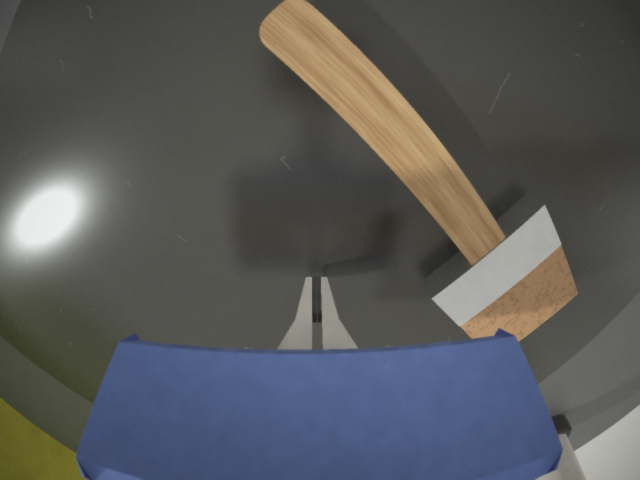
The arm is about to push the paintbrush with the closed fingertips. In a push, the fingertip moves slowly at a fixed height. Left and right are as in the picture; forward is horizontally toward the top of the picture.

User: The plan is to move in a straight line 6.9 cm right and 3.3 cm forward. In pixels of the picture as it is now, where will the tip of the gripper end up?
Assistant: [490, 208]

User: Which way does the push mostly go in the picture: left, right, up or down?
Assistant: right

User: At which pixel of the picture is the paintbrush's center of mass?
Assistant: [485, 247]

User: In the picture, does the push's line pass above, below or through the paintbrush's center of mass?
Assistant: Above it

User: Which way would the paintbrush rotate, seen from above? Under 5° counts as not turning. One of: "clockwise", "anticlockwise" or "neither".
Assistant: clockwise
